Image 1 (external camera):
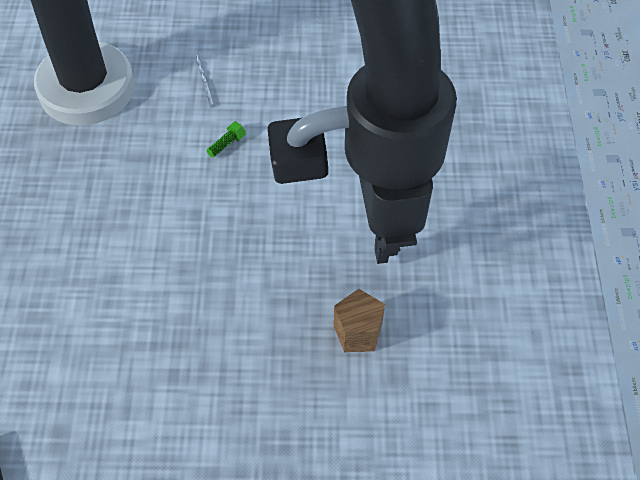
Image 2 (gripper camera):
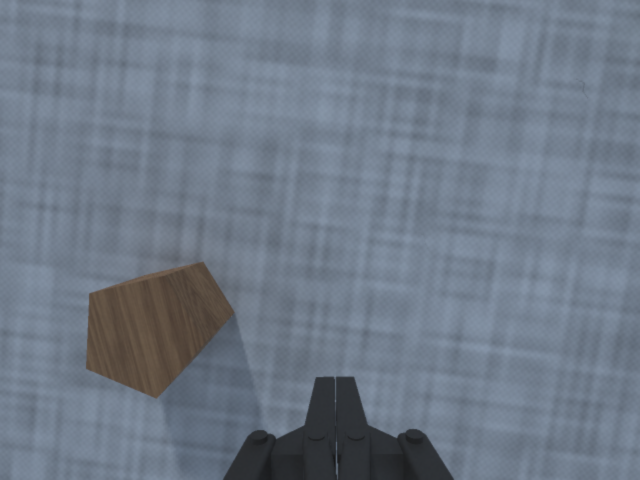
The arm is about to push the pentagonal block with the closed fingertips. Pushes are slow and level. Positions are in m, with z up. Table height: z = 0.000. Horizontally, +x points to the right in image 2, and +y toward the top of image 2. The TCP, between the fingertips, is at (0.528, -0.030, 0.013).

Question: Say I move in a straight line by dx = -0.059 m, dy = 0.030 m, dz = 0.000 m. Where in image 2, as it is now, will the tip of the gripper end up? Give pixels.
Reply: (176, 308)

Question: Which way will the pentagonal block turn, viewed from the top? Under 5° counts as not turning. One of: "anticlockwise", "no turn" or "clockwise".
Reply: anticlockwise

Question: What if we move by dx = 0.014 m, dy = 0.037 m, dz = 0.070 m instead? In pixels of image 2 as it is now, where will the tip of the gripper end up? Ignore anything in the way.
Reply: (415, 364)

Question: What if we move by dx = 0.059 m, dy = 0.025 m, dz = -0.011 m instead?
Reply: (487, 315)
